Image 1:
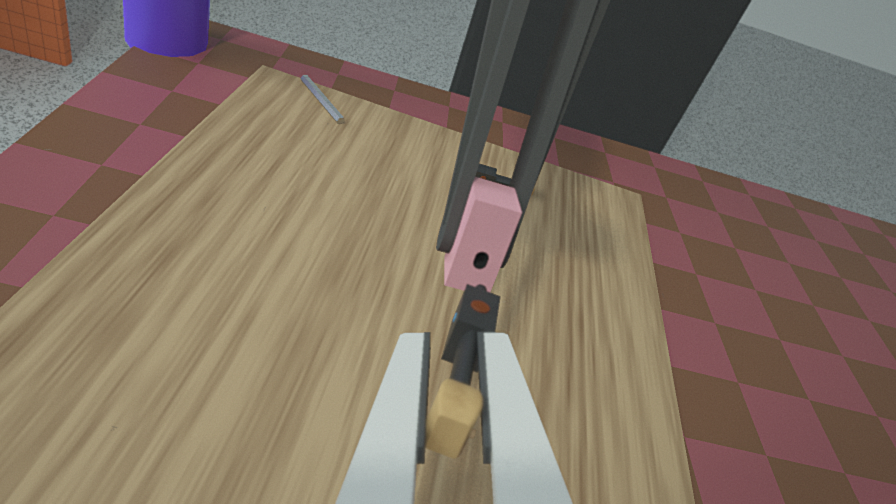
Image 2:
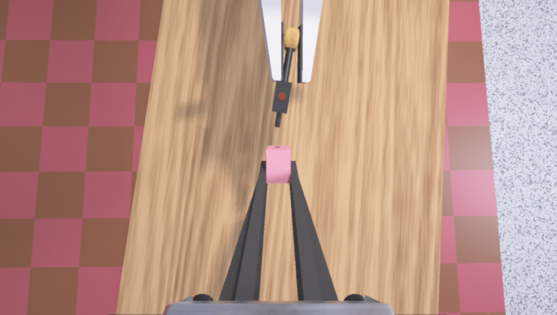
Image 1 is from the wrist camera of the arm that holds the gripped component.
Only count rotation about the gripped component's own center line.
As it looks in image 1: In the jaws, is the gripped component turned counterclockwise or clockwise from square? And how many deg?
19.1 degrees clockwise
